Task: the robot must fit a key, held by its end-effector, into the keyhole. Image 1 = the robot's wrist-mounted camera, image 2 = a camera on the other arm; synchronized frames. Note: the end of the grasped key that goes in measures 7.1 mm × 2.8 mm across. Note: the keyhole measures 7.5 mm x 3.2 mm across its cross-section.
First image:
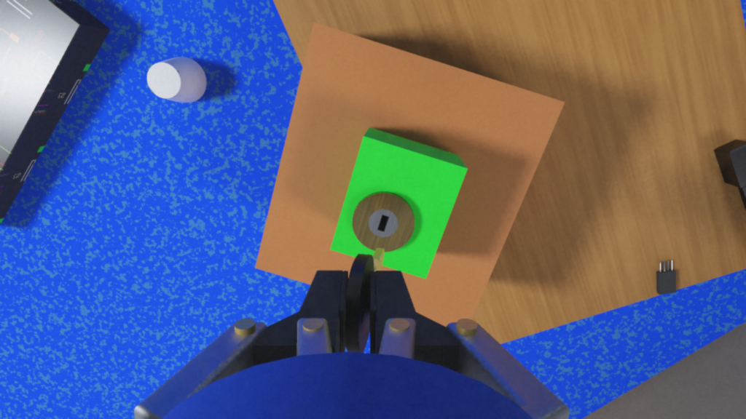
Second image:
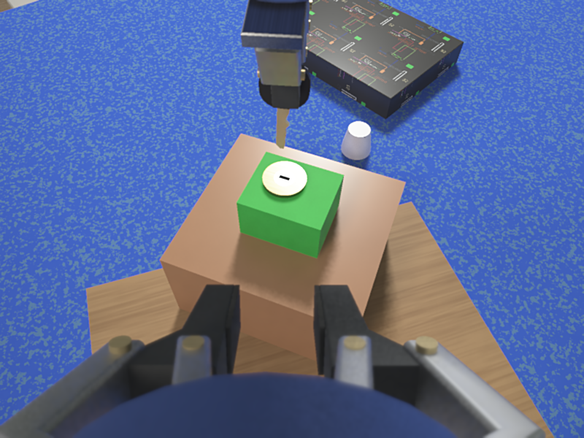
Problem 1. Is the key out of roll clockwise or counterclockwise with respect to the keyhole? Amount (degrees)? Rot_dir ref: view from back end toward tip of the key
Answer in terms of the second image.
Counterclockwise, 16°
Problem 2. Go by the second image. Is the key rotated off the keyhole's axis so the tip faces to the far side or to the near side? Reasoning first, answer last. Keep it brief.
If it were straight, the key would be seen about 44° from end-on
It's seen about 49° from end-on
Its back end leans 49 - 44 = 5° to the far side, so its tip points to the near side
Answer: Near side
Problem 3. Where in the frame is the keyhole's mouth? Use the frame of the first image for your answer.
(383, 223)
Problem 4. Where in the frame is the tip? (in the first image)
(380, 250)
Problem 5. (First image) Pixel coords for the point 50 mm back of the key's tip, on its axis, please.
(355, 316)
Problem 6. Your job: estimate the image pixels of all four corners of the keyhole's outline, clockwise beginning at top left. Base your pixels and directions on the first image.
(382, 214), (389, 216), (384, 231), (377, 229)
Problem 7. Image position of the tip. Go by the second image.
(282, 147)
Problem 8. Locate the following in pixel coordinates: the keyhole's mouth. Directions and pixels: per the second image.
(284, 177)
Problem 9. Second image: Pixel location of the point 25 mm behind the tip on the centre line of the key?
(283, 112)
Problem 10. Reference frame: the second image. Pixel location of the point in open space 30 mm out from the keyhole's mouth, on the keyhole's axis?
(284, 144)
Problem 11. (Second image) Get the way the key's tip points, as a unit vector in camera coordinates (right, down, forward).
[-0.05, 0.65, 0.76]
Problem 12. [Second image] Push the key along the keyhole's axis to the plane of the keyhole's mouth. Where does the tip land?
(281, 178)
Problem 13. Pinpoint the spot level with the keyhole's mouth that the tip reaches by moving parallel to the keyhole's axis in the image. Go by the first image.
(383, 226)
